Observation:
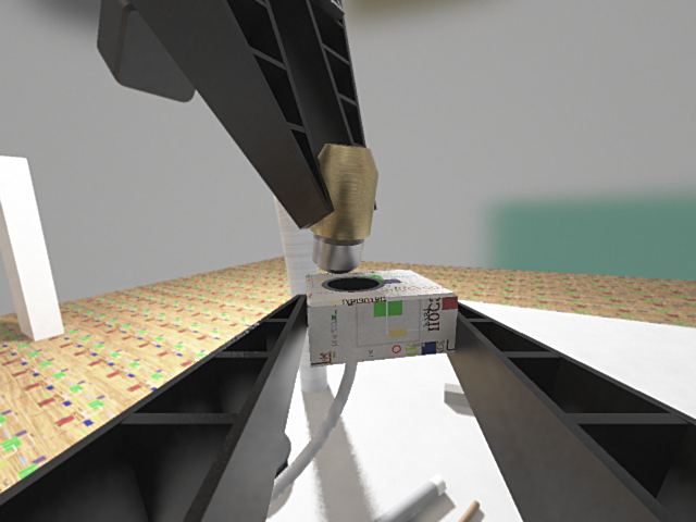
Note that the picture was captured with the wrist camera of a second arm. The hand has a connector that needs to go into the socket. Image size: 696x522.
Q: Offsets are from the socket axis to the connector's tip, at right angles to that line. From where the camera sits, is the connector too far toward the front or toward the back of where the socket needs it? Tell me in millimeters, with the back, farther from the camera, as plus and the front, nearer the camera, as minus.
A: +6.3 mm

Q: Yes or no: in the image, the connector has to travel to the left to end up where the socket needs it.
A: No

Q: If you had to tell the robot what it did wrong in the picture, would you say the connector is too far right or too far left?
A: I'd say it's too far left.

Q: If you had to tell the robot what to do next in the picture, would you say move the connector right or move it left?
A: I'd say move it right.

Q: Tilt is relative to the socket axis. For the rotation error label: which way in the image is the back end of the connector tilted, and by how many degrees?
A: Right, 7°

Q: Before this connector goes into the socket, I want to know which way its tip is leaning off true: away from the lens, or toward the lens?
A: Away from the lens

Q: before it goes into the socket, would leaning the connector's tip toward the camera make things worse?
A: no
